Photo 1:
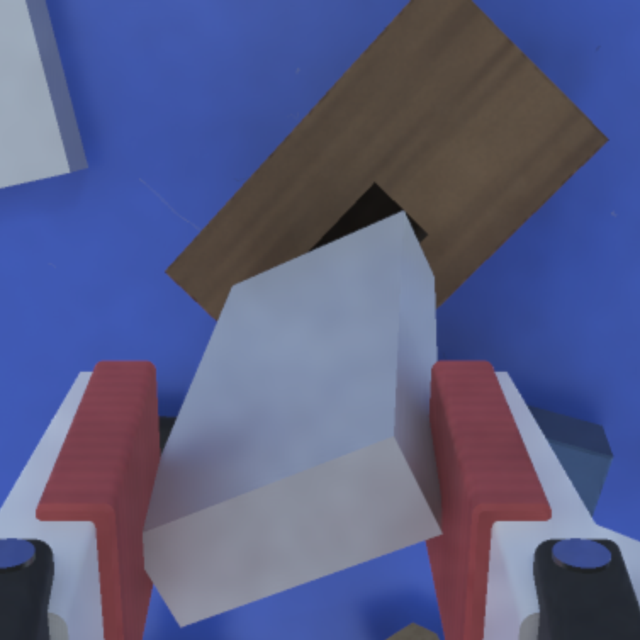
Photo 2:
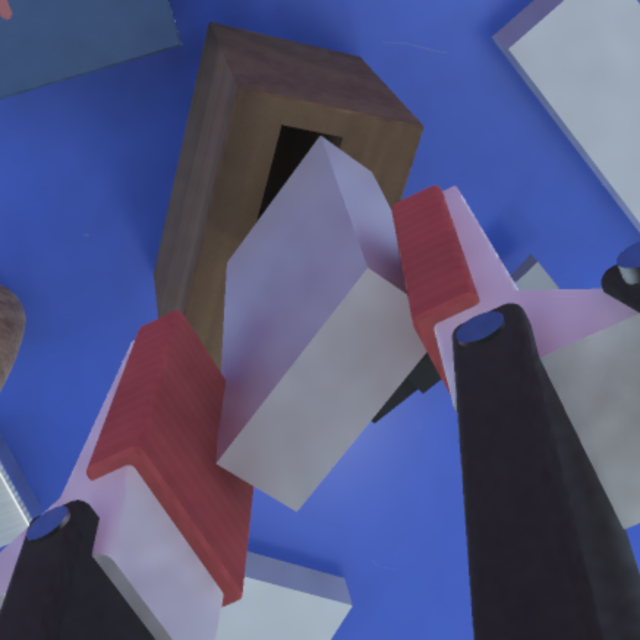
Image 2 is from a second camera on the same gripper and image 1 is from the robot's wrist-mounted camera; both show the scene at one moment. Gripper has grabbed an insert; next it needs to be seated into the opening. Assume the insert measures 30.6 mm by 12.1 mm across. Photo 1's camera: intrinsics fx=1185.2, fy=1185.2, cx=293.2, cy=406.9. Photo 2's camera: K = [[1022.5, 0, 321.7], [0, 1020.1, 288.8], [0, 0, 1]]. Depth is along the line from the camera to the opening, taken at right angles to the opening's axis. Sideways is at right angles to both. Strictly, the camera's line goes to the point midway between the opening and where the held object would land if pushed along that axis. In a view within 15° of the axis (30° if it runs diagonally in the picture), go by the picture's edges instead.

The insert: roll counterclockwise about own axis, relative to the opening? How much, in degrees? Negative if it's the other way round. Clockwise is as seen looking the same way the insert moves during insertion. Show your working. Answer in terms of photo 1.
Across its leading end, its midline runs from [249, 317] to [419, 244]
Matched to the opening, that would run from [270, 344] to [398, 215]
So it's rolled about 22° clockwise
So: -22
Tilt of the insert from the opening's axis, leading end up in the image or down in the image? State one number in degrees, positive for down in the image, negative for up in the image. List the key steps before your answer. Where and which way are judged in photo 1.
Leading end at [332, 281]
50 mm back along its center line: [305, 416]
If it were straight, that would be at [285, 352]
The difference has a component of 64.7 px down in the image
At about 7.82 px/mm, that's 64.7 / 7.82 = 8.3 mm
Its tail end leans asin(8.3 / 50) = 10° that way, so its leading end points up in the image
So: -10
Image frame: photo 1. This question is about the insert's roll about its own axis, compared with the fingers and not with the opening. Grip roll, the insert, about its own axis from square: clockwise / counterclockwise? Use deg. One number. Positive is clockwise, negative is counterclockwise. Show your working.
Across its leading end, its midline runs from [249, 317] to [419, 244]
Square in the fingers, that would run from [239, 278] to [427, 284]
So it's rolled about 26° counterclockwise
So: -26
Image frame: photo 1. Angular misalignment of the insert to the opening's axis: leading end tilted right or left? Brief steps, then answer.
Leading end at [332, 281]
50 mm back along its center line: [305, 416]
If it were straight, that would be at [285, 352]
The difference has a component of 18.9 px right
At about 8.02 px/mm, that's 18.9 / 8.02 = 2.4 mm
Its tail end leans asin(2.4 / 50) = 3° that way, so its leading end points left
So: Left
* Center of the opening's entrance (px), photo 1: [337, 274]
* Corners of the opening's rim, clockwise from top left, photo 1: [374, 181], [428, 234], [301, 362], [249, 313]
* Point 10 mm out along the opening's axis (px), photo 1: [330, 285]
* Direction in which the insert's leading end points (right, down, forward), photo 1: [0.10, -0.43, 0.90]
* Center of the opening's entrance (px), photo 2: [292, 204]
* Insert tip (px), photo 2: [298, 218]
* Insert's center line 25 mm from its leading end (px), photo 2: [305, 258]
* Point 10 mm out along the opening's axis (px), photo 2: [301, 224]
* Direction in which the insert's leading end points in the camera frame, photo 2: [-0.07, -0.34, 0.94]
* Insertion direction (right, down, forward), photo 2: [-0.19, -0.44, 0.88]
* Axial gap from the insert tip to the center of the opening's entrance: 6.9 mm
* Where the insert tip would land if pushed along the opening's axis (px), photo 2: [292, 204]
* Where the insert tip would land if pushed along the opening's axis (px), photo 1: [337, 274]
